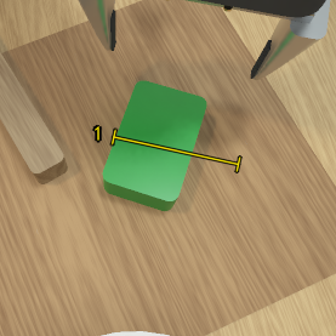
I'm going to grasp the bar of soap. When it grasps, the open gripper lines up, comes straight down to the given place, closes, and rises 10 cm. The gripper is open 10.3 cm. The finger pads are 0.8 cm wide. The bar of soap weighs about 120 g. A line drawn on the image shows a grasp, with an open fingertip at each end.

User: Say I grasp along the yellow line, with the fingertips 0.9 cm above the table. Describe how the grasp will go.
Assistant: It's held firmly, and lifts cleanly.
